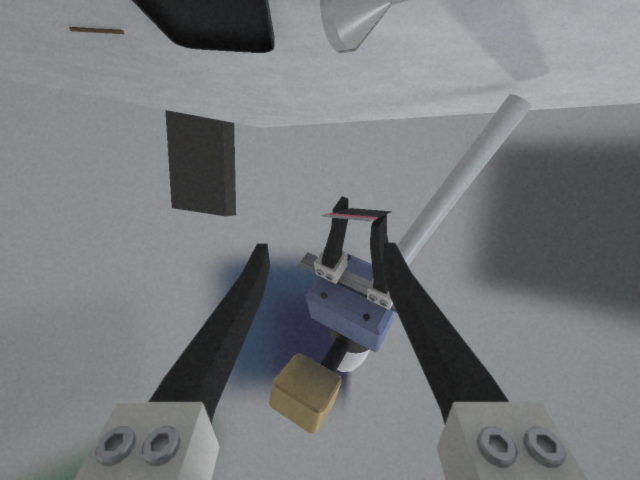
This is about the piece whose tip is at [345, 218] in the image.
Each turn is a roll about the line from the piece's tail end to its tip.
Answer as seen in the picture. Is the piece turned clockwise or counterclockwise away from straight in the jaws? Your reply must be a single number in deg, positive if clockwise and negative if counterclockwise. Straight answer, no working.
-16

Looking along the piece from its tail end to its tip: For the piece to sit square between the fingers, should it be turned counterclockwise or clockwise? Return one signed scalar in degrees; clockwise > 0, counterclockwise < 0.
-16

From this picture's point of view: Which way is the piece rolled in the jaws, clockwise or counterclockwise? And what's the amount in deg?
16° counterclockwise

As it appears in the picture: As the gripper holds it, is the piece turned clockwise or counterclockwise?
Counterclockwise
